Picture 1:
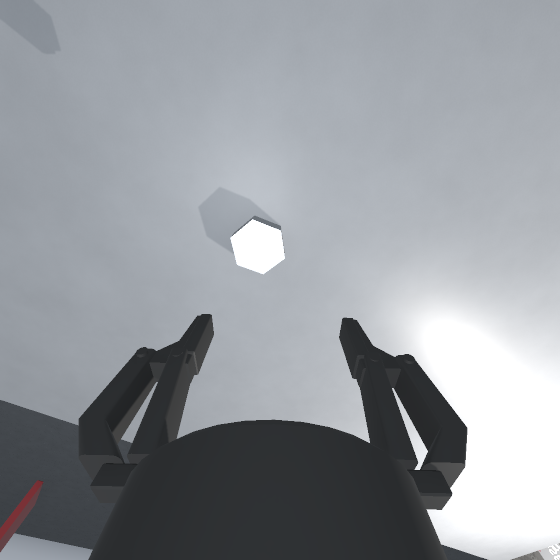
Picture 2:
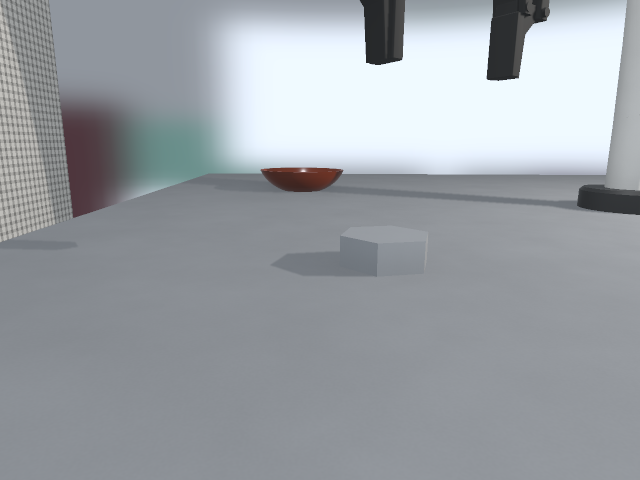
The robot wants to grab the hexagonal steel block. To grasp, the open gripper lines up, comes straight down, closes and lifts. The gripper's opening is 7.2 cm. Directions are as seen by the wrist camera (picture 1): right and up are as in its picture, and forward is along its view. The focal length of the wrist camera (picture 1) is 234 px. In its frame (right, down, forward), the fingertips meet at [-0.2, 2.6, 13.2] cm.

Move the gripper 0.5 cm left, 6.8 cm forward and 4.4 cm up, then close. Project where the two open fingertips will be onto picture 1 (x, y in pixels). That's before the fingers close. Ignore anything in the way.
[229, 257] and [313, 259]

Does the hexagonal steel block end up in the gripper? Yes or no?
Yes
